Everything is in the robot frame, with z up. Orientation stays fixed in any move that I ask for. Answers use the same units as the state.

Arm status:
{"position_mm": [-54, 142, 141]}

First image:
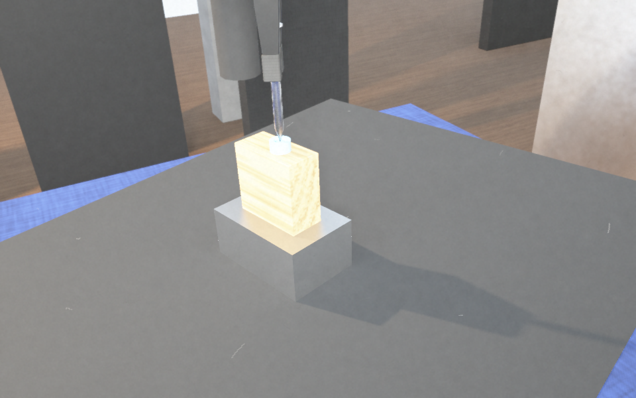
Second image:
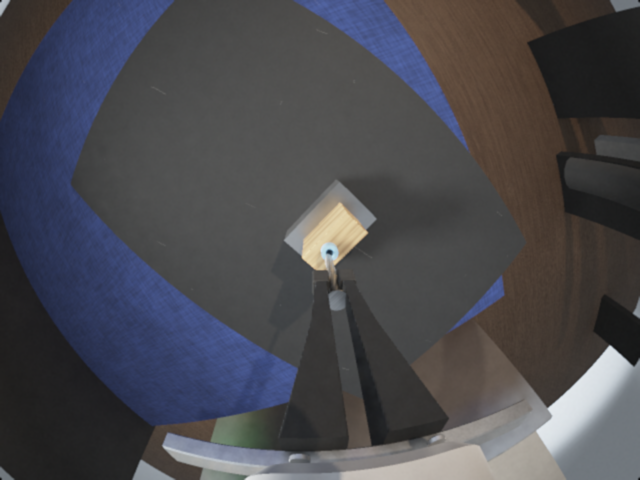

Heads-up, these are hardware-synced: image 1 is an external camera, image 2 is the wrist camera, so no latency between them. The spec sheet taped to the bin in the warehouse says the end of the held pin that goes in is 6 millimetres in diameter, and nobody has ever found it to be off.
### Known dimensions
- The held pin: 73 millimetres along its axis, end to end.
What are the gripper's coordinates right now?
[-54, 142, 141]
